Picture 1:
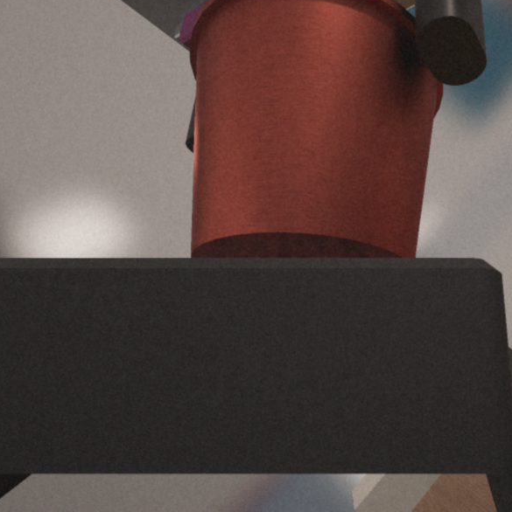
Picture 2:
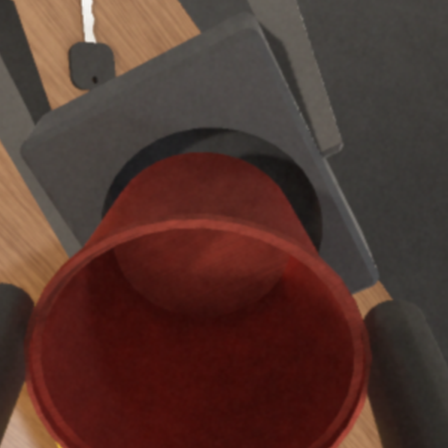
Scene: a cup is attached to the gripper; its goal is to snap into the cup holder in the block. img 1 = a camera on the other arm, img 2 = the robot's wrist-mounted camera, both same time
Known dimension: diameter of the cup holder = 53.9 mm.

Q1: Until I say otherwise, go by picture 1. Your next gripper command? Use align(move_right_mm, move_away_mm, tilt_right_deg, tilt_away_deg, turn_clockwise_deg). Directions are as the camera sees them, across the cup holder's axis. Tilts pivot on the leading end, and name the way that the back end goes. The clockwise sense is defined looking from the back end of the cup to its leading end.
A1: align(0.4, 3.5, 0, 0, 0)
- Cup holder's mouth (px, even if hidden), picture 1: (306, 318)
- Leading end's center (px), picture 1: (308, 272)
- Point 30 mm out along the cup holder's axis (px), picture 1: (316, 188)
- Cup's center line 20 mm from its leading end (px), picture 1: (315, 185)
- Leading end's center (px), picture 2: (202, 239)
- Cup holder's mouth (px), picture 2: (211, 232)
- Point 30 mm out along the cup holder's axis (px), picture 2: (210, 301)
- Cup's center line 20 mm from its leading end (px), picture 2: (200, 286)
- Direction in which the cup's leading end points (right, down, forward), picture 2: [0.02, -0.39, 0.92]
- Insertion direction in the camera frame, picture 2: [0.02, -0.39, 0.92]
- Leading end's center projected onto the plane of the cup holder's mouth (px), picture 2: (203, 221)
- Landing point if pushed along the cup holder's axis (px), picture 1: (304, 315)
